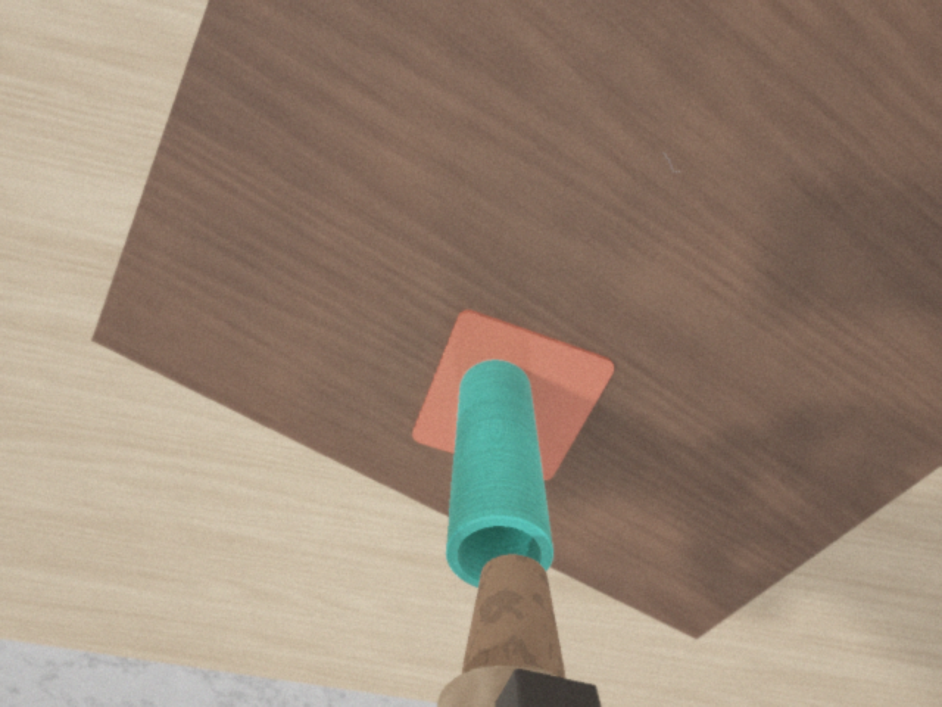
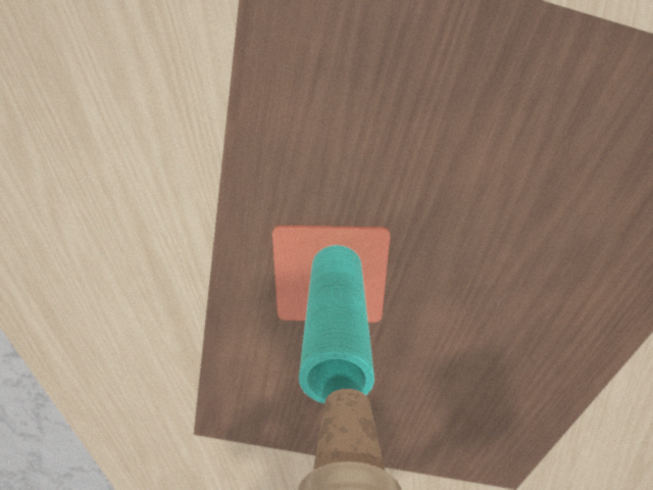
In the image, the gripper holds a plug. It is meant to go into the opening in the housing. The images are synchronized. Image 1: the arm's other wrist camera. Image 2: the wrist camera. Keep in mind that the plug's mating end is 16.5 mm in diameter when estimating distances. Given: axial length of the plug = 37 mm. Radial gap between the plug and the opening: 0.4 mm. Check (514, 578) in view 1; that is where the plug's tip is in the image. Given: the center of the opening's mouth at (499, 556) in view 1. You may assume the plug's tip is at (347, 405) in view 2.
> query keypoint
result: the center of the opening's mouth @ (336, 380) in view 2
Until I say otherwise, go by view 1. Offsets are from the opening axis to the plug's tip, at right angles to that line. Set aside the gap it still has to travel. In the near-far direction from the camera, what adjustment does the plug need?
Move it farther from the camera.
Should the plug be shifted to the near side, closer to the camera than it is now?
No
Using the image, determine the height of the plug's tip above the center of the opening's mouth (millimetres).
7
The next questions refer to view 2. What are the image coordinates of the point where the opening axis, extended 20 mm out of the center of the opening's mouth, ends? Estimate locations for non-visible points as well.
(336, 445)
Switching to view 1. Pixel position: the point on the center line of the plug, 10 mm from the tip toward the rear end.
(513, 626)
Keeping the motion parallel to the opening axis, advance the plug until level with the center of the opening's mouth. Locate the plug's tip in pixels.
(512, 548)
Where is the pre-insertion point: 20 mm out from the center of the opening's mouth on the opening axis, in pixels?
(501, 650)
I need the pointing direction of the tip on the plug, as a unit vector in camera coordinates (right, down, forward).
[0.08, -0.46, 0.88]
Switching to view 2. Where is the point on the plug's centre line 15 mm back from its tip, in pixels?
(348, 456)
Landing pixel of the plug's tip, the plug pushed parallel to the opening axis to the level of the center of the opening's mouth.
(346, 385)
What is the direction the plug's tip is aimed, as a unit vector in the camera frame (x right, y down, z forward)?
[0.03, -0.43, 0.90]
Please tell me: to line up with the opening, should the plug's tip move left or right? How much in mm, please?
3 mm left
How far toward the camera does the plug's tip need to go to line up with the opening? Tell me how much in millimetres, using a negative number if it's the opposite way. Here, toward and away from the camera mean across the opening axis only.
2
